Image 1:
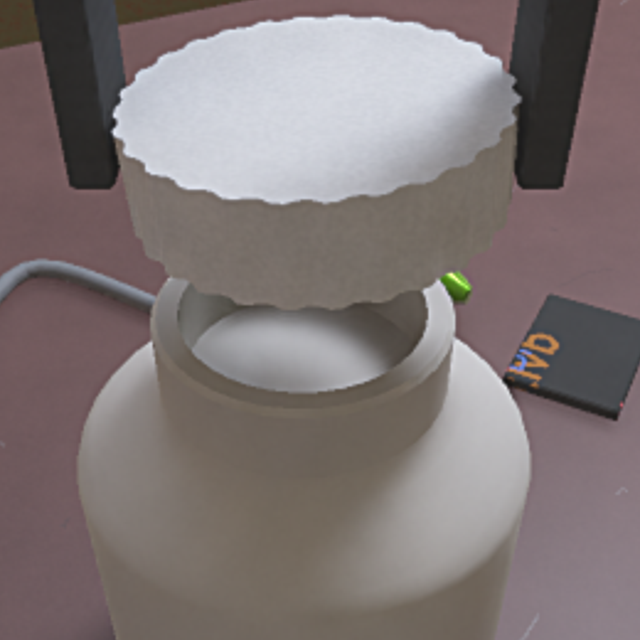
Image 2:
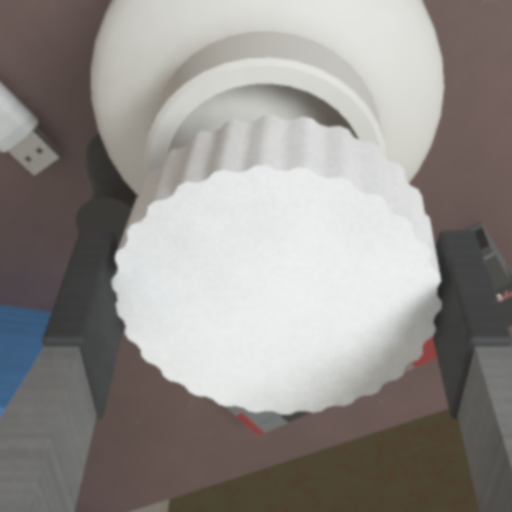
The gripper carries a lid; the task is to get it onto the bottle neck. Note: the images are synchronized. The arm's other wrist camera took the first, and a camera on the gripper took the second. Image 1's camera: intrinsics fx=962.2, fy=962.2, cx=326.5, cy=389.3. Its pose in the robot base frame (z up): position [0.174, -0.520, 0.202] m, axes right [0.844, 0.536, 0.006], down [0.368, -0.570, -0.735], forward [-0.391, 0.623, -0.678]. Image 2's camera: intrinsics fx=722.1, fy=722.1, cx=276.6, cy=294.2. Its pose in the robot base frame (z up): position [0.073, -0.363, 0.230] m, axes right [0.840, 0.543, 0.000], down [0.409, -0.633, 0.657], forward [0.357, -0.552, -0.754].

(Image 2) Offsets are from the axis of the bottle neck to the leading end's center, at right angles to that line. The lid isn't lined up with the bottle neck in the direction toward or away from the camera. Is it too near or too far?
Too far
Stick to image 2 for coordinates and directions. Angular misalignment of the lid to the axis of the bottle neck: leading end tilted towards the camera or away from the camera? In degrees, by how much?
Away, 0.1 degrees
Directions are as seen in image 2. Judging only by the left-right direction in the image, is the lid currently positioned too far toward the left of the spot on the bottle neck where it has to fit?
No
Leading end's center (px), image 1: (320,194)
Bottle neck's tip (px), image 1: (303,307)
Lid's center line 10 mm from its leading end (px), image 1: (316,126)
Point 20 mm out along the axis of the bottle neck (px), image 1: (301,190)
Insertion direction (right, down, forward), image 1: [-0.01, 0.73, 0.68]
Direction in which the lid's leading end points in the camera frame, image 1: [0.05, 0.74, 0.68]
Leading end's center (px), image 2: (280,251)
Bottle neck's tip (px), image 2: (265,177)
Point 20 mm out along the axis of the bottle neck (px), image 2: (264,241)
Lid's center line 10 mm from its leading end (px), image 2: (276,290)
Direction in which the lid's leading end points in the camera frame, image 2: [0.06, -0.65, 0.75]
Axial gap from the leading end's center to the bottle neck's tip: 20 mm
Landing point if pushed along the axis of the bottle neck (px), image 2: (279,185)
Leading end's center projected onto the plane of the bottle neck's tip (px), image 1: (320,315)
